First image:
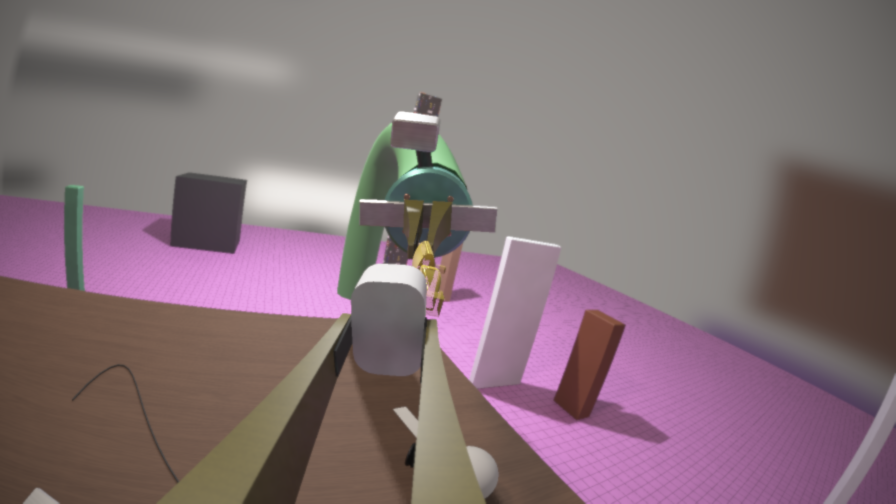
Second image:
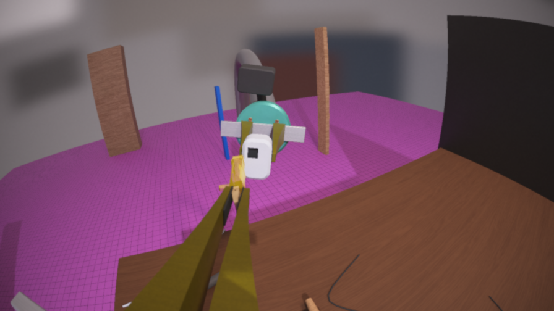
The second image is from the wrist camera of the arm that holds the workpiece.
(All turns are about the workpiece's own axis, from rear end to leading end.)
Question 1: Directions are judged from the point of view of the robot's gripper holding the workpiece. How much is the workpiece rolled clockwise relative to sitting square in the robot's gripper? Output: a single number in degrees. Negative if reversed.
-12

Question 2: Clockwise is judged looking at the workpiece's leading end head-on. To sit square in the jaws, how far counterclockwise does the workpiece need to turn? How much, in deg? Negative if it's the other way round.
12
